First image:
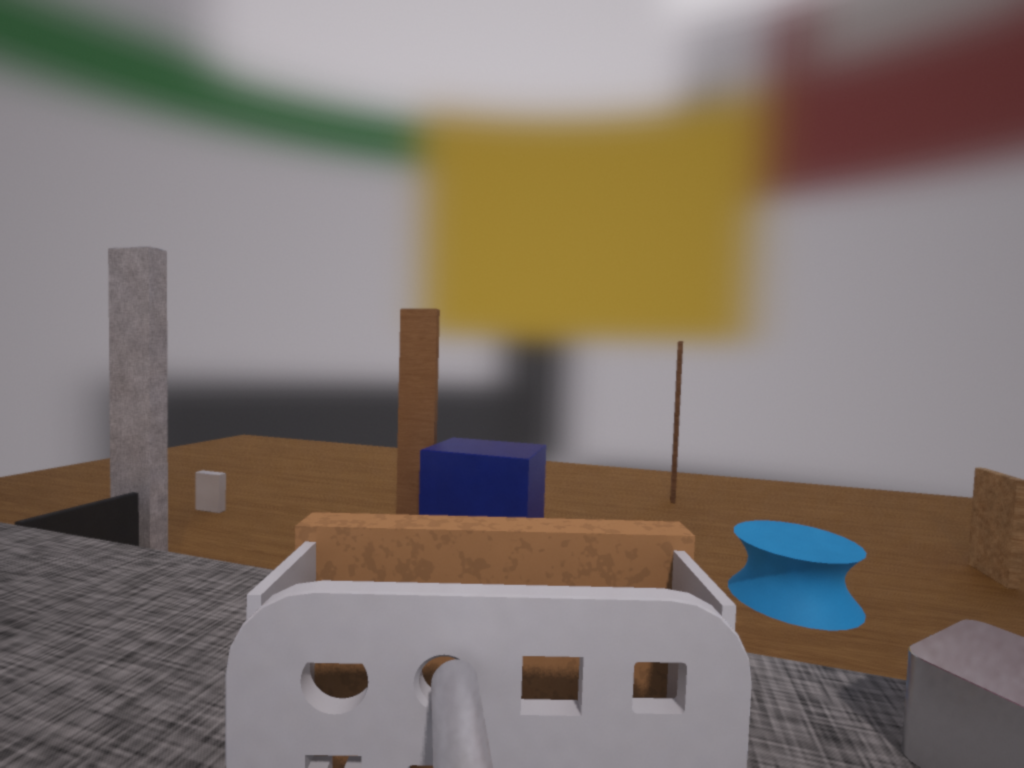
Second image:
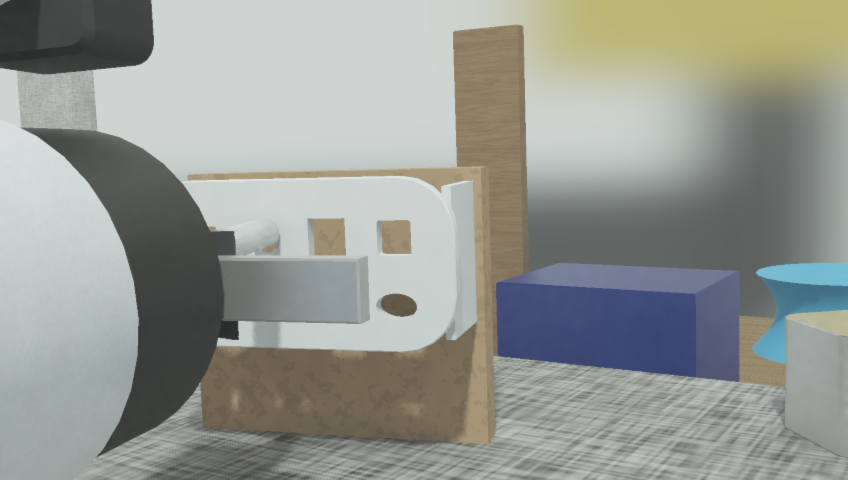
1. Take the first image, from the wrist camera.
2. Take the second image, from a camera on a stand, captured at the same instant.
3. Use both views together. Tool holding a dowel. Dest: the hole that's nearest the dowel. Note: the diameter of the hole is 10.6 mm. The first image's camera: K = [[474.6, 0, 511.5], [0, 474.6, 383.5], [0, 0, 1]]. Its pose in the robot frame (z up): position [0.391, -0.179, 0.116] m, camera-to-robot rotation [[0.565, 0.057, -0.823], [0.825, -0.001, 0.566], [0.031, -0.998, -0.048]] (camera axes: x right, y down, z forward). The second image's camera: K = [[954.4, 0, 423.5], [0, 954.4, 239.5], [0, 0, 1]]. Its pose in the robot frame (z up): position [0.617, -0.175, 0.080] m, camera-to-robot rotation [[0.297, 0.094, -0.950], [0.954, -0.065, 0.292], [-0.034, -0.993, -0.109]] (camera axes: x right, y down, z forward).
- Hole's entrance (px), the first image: [443, 683]
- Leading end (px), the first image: [454, 682]
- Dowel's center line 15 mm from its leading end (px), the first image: [460, 739]
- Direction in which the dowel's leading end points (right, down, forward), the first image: [-0.18, -0.04, 0.98]
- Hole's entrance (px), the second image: [262, 238]
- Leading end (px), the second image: [265, 232]
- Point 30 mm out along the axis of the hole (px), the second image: [217, 249]
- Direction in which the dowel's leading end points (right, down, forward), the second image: [0.11, -0.10, 0.99]
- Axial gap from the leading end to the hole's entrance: 2.5 mm
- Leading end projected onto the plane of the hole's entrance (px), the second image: [268, 231]
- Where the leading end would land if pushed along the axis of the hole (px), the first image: [455, 674]
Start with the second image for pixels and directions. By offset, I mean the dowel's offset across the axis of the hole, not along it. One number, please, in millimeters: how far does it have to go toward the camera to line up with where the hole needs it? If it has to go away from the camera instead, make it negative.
-2.9 mm
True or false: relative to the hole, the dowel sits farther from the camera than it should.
False
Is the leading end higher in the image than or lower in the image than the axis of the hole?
Higher
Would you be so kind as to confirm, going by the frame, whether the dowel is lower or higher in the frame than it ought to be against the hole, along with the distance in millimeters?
Higher, 1.6 mm
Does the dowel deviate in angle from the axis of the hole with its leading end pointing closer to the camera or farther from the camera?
Farther
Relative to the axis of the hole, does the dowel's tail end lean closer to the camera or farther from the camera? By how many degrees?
Closer, 10°
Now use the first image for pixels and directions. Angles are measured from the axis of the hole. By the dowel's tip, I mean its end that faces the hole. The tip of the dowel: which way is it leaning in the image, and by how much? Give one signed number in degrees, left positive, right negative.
9°
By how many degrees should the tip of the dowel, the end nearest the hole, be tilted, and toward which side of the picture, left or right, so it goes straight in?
9° to the right
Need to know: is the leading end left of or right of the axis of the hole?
Right
